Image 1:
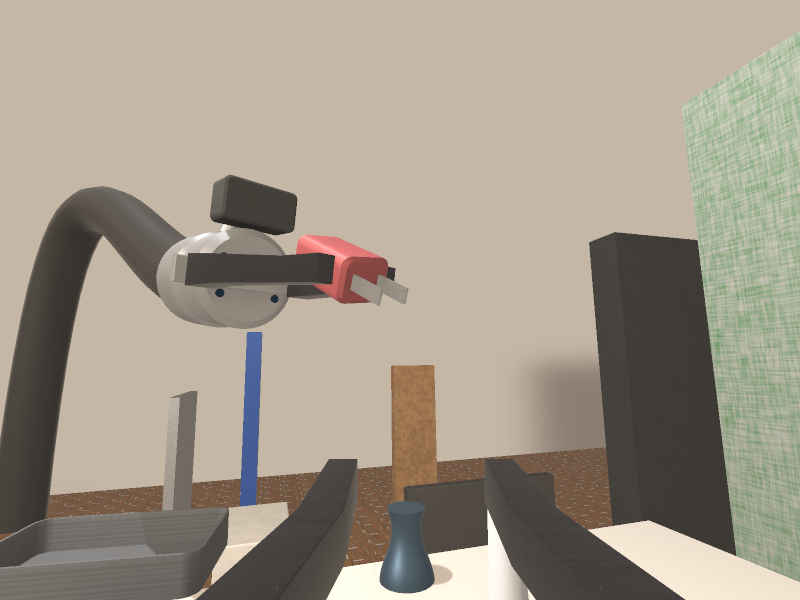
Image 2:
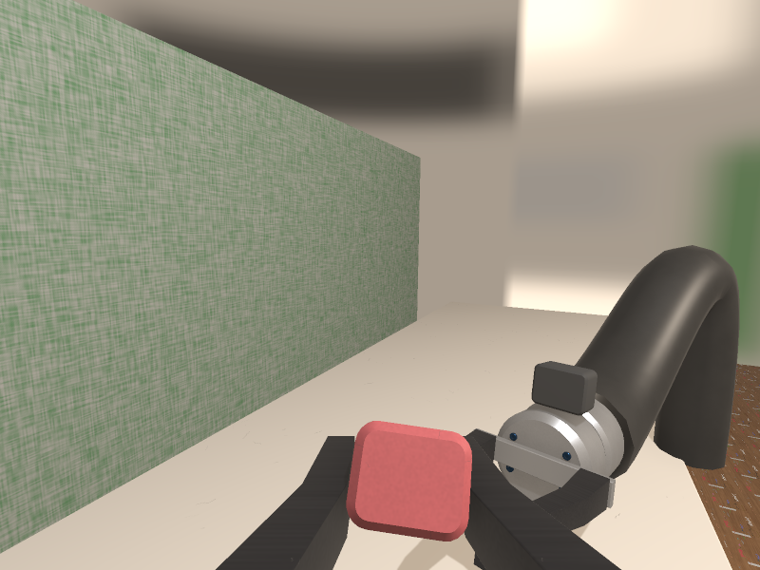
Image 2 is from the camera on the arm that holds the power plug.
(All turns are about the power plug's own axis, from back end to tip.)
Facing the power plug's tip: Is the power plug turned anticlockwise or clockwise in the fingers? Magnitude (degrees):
8 degrees anticlockwise
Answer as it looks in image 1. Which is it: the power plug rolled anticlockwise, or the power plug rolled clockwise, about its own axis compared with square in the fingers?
Anticlockwise
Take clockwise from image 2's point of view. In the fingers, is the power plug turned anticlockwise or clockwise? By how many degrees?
8 degrees clockwise
